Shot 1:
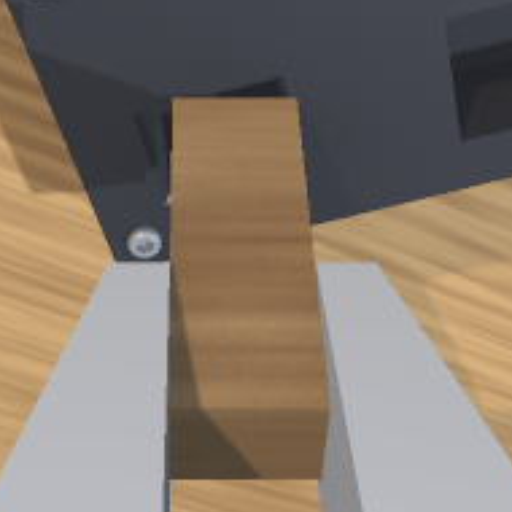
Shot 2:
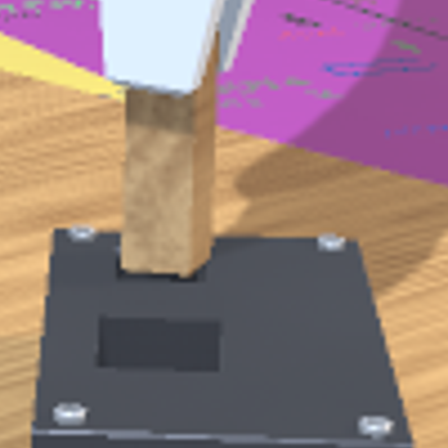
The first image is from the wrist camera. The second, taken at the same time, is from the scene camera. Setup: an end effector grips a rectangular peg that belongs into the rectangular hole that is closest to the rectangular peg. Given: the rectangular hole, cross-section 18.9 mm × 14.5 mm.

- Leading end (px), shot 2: (166,262)
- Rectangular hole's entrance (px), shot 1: (221,142)
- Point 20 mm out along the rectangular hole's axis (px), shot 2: (163,153)
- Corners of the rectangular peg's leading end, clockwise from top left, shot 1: (172,97), (296,97), (291,169), (173,169)
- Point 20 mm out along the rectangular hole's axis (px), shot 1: (234,235)
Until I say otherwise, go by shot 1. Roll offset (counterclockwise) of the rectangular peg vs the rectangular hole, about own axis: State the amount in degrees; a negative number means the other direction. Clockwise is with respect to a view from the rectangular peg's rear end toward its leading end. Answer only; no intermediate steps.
-15.0
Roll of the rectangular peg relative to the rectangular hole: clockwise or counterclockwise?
Clockwise
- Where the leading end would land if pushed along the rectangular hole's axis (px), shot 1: (232,131)
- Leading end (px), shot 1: (233,134)
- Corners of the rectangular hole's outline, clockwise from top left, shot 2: (117,247), (198,250), (200,280), (117,277)
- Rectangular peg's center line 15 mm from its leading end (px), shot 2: (169,178)
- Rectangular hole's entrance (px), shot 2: (158,263)
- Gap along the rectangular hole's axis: 0.8 mm
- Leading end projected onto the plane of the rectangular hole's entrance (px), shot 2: (166,267)
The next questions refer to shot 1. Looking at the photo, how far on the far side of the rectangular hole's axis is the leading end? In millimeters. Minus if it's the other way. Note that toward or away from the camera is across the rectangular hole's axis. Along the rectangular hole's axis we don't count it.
-1.6
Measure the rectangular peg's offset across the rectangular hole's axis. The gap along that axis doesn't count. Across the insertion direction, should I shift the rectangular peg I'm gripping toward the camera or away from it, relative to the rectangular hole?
I should shift it away from the camera.
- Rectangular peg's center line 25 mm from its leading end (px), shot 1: (238,258)
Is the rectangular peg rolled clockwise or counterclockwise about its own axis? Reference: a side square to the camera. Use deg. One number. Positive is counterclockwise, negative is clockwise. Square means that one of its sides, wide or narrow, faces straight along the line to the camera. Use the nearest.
-3.5
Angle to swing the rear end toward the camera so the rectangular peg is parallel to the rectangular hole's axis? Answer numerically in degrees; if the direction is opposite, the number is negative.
0.9
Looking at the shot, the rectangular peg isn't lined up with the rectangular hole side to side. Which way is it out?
Right
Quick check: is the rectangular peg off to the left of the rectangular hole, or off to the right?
It's off to the right.
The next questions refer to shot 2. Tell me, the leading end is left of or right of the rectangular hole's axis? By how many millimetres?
Right, 1.4 mm
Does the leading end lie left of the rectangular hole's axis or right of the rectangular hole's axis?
Right
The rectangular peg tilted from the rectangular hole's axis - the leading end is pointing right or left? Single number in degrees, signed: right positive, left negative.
0.5
